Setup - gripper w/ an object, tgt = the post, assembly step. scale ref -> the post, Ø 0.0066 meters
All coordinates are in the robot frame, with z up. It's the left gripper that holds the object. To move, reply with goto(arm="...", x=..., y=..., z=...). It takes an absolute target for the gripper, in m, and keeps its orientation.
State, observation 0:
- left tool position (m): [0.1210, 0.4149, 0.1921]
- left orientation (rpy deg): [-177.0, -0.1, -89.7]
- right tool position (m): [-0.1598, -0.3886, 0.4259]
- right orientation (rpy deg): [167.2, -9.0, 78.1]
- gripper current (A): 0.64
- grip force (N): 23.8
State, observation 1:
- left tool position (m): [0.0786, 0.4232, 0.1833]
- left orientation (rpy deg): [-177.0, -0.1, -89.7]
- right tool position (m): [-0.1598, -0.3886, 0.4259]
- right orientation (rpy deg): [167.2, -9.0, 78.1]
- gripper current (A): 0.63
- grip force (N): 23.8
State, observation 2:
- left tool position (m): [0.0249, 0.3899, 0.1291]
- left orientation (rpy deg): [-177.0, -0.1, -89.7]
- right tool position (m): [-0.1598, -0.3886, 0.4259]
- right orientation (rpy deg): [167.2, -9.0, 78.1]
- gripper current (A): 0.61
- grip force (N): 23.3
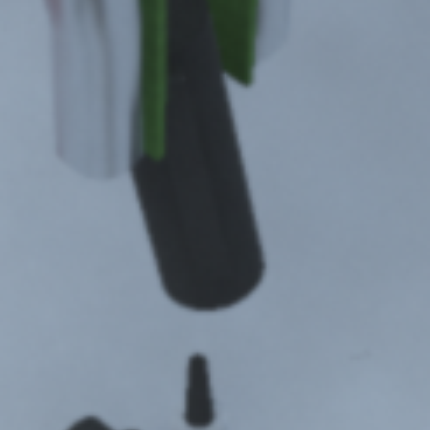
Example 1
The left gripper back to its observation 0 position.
goto(arm="left", x=0.1210, y=0.4149, z=0.1921)
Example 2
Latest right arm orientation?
[167.2, -9.0, 78.1]
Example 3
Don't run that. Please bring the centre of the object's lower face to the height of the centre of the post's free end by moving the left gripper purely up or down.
goto(arm="left", x=0.0249, y=0.3899, z=0.1192)
